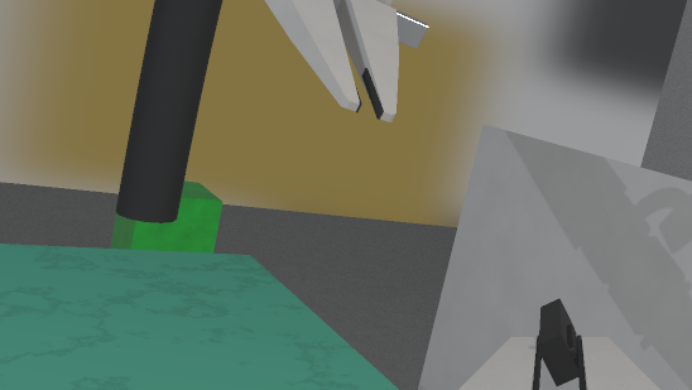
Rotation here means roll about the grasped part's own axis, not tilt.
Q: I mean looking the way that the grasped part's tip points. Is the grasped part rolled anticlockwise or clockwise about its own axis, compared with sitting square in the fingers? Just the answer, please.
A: Anticlockwise
